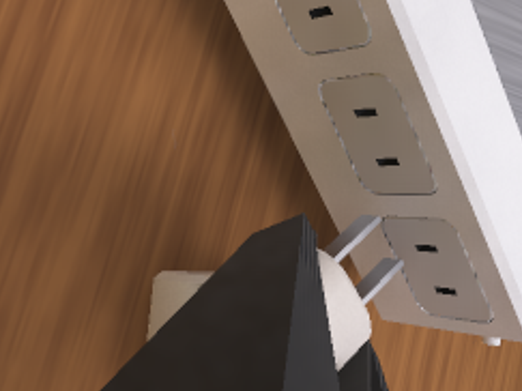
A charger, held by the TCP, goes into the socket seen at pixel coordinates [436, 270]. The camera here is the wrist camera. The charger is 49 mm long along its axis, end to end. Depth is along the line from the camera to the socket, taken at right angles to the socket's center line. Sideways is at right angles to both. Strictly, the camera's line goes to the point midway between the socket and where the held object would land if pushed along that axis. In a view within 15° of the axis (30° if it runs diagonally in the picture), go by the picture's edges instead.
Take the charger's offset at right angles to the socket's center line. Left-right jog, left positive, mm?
-14 mm
